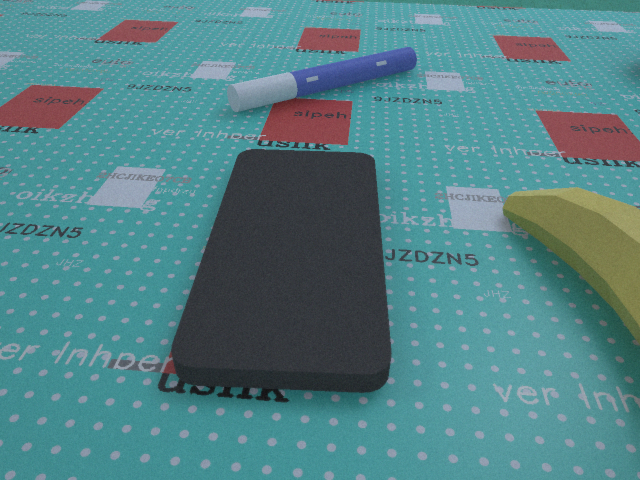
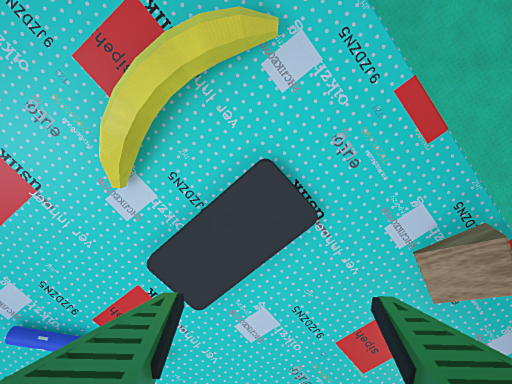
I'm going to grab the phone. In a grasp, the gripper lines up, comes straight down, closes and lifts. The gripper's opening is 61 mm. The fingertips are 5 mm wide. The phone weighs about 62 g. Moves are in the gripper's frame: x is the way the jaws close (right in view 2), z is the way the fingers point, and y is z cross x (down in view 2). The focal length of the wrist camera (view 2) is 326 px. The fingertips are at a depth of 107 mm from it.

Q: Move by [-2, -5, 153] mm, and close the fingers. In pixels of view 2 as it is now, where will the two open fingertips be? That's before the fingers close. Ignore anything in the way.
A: [226, 166] and [306, 167]

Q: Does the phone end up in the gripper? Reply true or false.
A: false

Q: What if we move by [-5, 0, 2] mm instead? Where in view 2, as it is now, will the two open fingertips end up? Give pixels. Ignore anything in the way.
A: [169, 295] and [353, 298]

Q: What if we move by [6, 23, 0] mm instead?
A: [204, 353] and [378, 356]

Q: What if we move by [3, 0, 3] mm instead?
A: [195, 294] and [378, 297]

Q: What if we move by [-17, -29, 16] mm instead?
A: [141, 199] and [317, 202]
